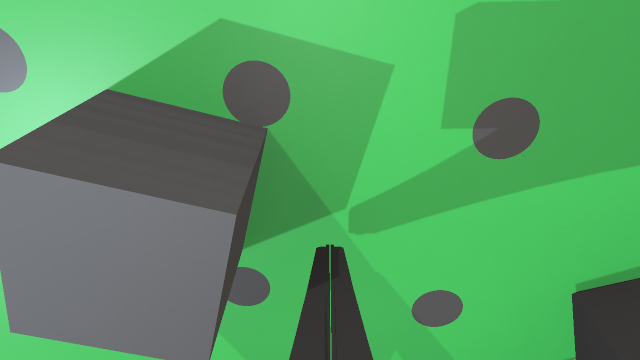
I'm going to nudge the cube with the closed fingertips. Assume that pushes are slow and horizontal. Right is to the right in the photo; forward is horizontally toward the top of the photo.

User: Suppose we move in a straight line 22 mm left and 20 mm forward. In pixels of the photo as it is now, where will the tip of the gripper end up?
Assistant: (233, 187)

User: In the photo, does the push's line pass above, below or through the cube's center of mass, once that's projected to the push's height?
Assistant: Above it

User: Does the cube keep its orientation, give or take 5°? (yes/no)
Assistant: no

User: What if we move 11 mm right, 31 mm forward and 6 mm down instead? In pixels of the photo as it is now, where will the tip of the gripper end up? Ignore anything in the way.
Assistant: (380, 133)
